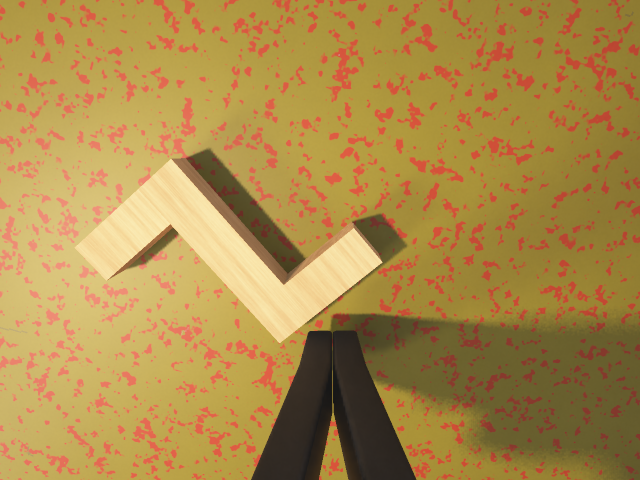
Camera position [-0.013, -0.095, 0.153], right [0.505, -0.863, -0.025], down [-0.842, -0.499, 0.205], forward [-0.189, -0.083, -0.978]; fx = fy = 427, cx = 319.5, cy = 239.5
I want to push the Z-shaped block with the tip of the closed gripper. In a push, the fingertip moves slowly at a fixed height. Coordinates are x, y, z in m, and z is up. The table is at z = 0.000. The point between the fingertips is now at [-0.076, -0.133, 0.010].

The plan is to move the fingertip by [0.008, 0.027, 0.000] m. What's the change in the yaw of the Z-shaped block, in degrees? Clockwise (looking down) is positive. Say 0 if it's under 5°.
0

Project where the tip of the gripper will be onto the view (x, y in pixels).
[279, 301]
